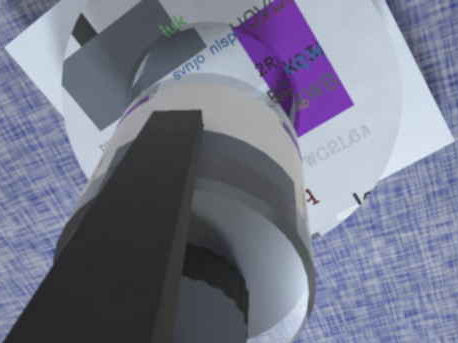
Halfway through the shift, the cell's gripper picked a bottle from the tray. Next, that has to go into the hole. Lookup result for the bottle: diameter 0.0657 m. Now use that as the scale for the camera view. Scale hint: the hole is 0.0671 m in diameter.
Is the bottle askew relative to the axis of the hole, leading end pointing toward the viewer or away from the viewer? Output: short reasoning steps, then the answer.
Leading end at (206, 163)
50 mm back along its center line: (191, 247)
If it were straight, that would be at (188, 242)
The difference has a component of 4.4 px away from the viewer
At about 2.98 px/mm, that's 4.4 / 2.98 = 1.5 mm
Its back end leans asin(1.5 / 50) = 2° that way, so its leading end points toward the viewer
Answer: toward

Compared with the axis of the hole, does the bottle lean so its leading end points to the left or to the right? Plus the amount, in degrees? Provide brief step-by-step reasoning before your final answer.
Leading end at (206, 163)
50 mm back along its center line: (191, 247)
If it were straight, that would be at (188, 242)
The difference has a component of 4.8 px to the right
At about 3.63 px/mm, that's 4.8 / 3.63 = 1.3 mm
Its back end leans asin(1.3 / 50) = 1° that way, so its leading end points to the left
Answer: left, 1 degree

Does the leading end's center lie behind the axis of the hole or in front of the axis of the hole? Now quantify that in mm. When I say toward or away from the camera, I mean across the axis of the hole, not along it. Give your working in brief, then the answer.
Leading end at (206, 163), hole at (211, 113)
Gap along the axis ≈ 39.0 mm
Pushed straight in, it lands at (216, 122)
Its miss has a component of 6.8 px away from the viewer
Scale that way ≈ 2.33 px/mm
Offset = 6.8 / 2.33 = 2.9 mm
Answer: behind, 2.9 mm

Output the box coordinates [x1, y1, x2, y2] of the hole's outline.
[129, 27, 294, 186]

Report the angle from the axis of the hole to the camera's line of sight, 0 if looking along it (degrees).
21 degrees

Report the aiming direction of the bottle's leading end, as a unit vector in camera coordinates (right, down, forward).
[0.05, -0.58, 0.81]

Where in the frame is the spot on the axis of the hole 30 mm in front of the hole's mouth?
(203, 143)
